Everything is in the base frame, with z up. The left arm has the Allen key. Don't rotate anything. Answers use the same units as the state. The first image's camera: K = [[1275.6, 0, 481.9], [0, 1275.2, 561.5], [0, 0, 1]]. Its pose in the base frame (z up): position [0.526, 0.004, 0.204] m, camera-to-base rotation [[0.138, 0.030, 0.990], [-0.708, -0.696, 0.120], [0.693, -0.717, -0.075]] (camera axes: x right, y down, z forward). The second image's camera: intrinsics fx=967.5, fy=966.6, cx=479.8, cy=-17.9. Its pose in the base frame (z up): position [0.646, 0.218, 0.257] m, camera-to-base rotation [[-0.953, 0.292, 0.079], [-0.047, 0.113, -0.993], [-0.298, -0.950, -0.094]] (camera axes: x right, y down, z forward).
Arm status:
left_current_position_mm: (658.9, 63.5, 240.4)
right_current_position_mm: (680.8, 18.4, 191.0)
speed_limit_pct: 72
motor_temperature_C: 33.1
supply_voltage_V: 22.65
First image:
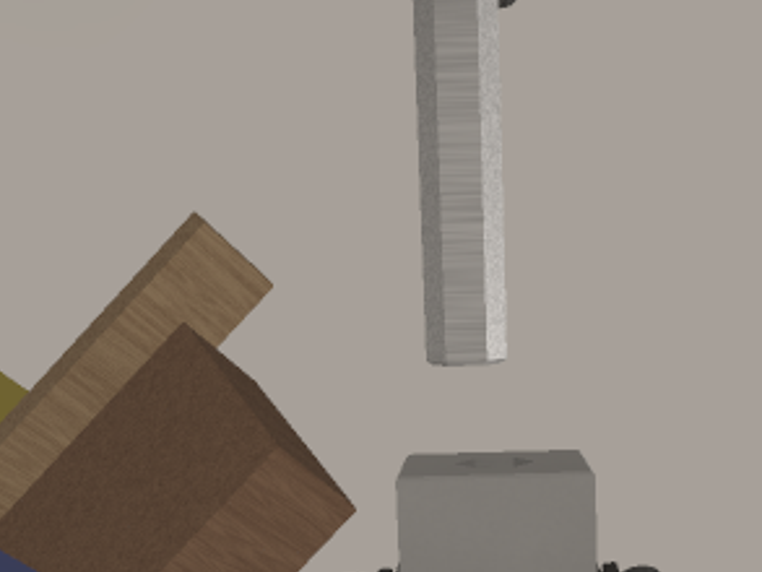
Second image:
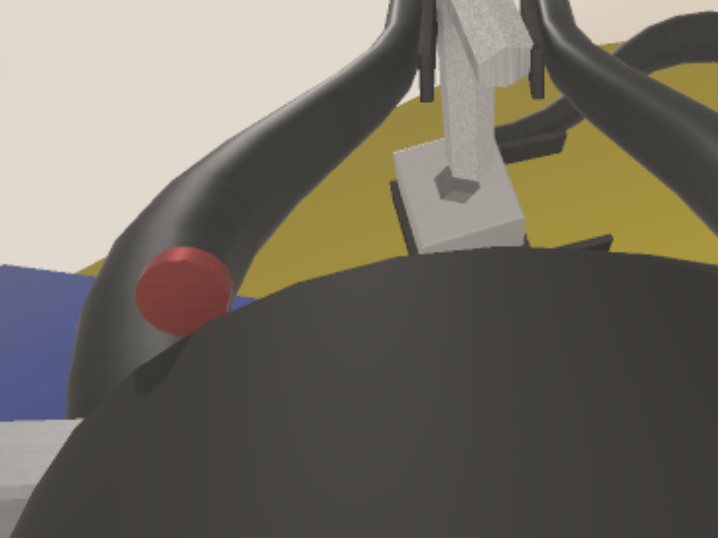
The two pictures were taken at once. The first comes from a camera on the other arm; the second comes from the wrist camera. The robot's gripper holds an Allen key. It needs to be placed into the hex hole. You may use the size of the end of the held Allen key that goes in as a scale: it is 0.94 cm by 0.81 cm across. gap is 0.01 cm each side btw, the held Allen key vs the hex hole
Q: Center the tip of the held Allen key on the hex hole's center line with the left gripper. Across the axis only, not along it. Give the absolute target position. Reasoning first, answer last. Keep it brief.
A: Now at (658.9, 63.5, 240.4)
Move by (2.3, -1.5, 2.3)
x: 658.9 + 2.3 = 661.2
y: 63.5 - 1.5 = 62.0
z: 240.4 + 2.3 = 242.7
So: (661.2, 62.0, 242.7)

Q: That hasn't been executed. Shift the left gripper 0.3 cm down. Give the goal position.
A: (658.9, 63.5, 237.4)
